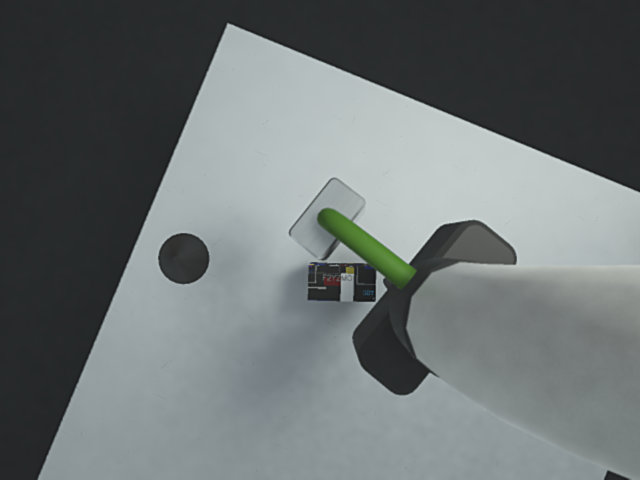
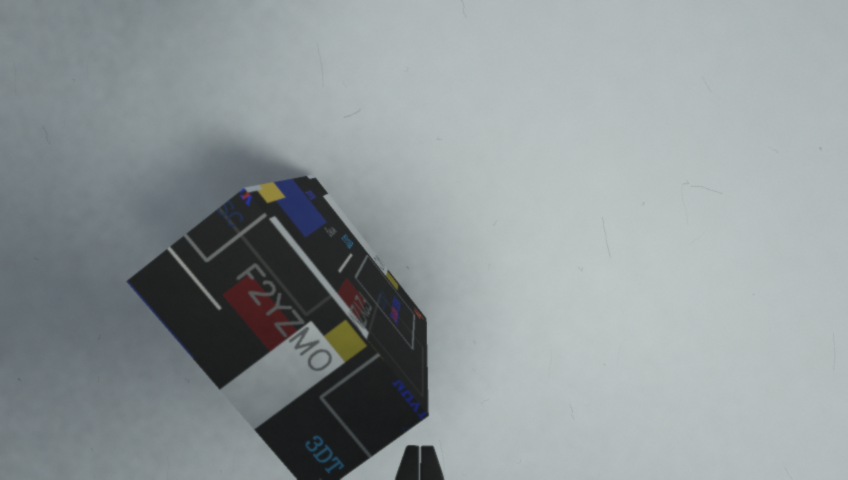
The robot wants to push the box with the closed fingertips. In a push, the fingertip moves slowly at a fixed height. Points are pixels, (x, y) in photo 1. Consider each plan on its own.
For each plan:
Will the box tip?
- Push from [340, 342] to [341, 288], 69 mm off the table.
Yes.
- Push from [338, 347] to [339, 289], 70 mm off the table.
Yes.
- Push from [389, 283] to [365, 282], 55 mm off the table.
No.
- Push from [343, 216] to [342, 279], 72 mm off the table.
Yes.
